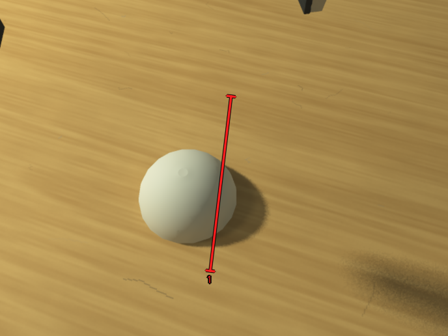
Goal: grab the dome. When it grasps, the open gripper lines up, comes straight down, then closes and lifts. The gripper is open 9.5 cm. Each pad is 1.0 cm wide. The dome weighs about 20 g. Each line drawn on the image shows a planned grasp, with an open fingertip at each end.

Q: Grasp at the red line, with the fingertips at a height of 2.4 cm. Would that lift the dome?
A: No.
